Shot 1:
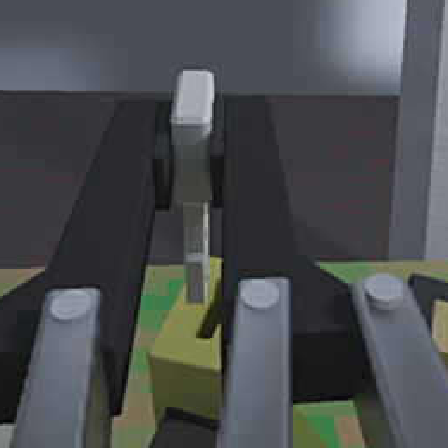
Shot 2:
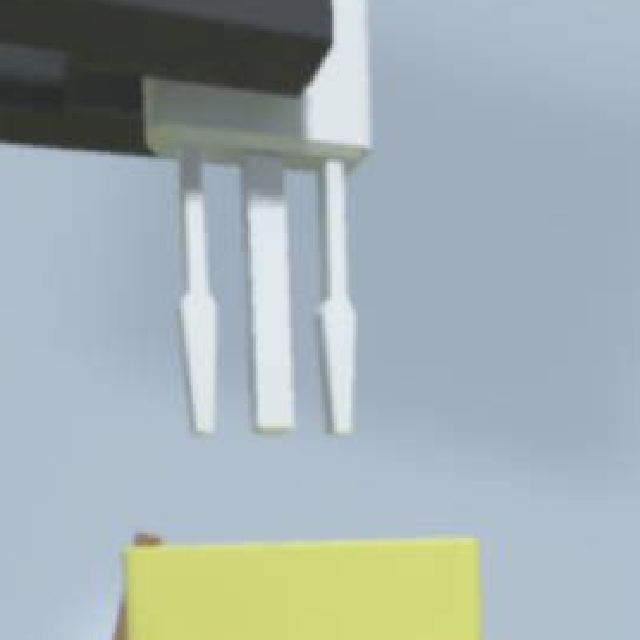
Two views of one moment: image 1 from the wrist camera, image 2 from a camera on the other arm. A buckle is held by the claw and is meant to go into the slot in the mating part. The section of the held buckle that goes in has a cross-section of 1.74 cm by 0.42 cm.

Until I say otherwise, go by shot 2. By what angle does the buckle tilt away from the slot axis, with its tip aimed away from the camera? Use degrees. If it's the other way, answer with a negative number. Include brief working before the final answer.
Tip at x=271, y=433
30 mm back along its center line: x=259, y=124
If it were straight, that would be at x=260, y=128
The difference has a component of 4.2 px toward the camera
At about 4.19 px/mm, that's 4.2 / 4.19 = 1.0 mm
Its back end leans asin(1.0 / 30) = 2° that way, so its tip points away from the camera
So: 2

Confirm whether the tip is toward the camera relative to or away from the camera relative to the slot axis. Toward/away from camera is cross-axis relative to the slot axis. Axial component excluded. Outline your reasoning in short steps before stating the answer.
Shot 2: tip at x=271, y=433, slot at x=308, y=543
Shot 1: tip at x=198, y=277, slot at x=213, y=307
Let g be the gap along the axis, d the offset away from shot 2's camera, and s the offset to the right in shot 2
s ≈ -3.2 mm
In shot 2 it looks 11.2 mm out along the axis: 1.0 g - 0.01 d = 11.2
In shot 1 it looks -3.1 mm across the axis (right is positive): -0.96 d + 0.29 s = -3.1
Solving: g = 11.2 mm, d = 2.3 mm
So: away

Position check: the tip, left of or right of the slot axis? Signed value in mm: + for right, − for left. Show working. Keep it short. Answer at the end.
Tip at x=271, y=433, slot at x=308, y=543
Gap along the axis ≈ 11.2 mm
Pushed straight in, it lands at x=276, y=544
Its miss has a component of 32.1 px left
Scale that way ≈ 9.99 px/mm
Offset = 32.1 / 9.99 = 3.2 mm
So: -3.2

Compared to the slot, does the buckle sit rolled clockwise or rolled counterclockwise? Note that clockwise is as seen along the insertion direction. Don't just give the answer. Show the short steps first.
Across its tip, its midline runs from x=193, y=433 to x=346, y=433
Matched to the slot, that would run from x=193, y=435 to x=349, y=431
So it's rolled about 18° counterclockwise
So: counterclockwise

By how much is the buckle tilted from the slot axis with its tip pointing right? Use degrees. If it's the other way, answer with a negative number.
0
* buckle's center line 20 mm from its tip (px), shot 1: x=196, y=203
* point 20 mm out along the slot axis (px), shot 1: x=209, y=237
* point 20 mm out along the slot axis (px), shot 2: x=300, y=341
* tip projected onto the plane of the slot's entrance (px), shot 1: x=200, y=316

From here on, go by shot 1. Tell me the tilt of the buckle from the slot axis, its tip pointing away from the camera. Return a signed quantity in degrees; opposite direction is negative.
1

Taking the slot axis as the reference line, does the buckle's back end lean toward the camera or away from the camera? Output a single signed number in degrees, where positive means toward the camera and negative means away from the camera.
1

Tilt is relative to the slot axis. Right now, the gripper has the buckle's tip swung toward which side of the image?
Left

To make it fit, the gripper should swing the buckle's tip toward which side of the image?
Right
